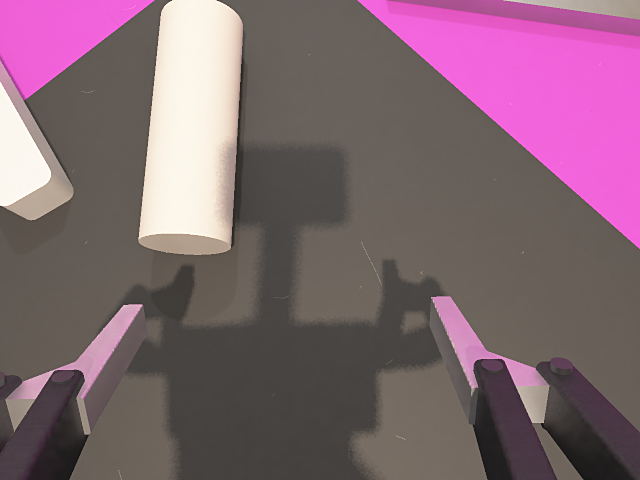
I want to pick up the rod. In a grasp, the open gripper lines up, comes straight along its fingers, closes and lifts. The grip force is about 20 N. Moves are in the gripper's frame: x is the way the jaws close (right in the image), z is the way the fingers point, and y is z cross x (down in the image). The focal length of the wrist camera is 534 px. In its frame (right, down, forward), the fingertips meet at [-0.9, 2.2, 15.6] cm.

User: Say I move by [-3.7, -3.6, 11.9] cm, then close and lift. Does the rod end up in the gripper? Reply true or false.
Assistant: true

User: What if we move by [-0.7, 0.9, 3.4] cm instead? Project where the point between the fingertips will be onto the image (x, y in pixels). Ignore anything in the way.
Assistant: [273, 292]

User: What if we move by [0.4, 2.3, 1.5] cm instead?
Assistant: [304, 355]

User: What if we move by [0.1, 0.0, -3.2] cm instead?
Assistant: [286, 381]

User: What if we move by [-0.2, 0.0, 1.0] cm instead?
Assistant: [283, 300]

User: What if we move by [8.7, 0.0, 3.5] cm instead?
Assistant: [540, 261]

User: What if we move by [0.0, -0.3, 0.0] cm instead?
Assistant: [287, 305]

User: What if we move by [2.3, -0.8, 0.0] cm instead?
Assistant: [367, 287]

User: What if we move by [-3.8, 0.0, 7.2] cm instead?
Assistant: [203, 233]
